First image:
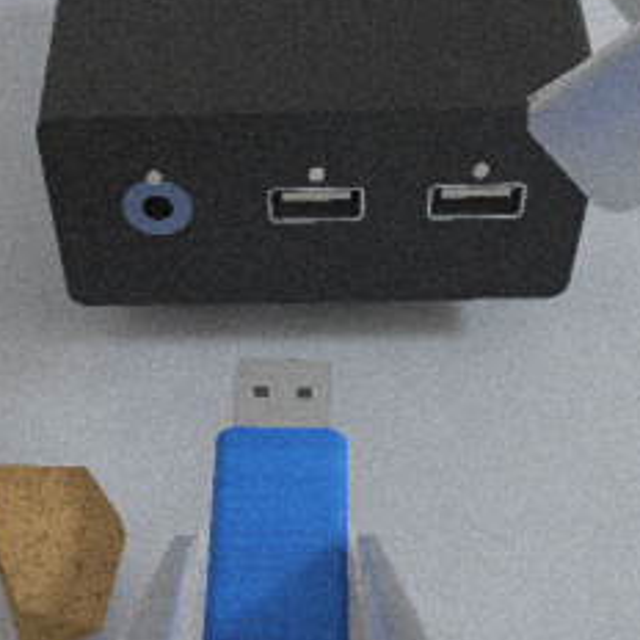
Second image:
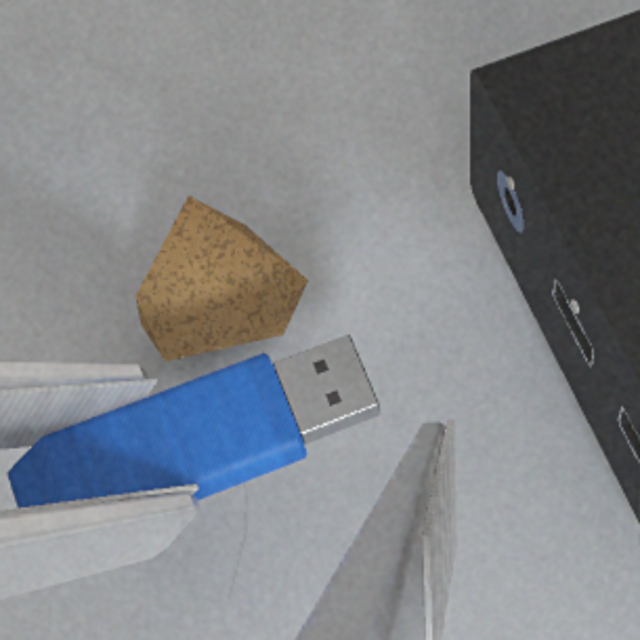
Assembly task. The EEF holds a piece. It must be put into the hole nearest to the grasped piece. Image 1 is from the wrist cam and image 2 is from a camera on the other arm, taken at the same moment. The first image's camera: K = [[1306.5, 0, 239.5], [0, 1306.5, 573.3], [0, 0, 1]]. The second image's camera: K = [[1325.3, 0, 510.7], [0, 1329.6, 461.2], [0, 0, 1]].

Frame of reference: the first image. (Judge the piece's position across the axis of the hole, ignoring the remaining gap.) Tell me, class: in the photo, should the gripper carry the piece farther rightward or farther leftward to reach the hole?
It should carry it farther rightward.
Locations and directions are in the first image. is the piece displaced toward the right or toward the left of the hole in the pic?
toward the left
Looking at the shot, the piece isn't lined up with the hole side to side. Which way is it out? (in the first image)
Left
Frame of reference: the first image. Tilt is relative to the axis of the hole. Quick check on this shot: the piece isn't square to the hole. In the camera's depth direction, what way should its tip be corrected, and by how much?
Away from the camera, 2°
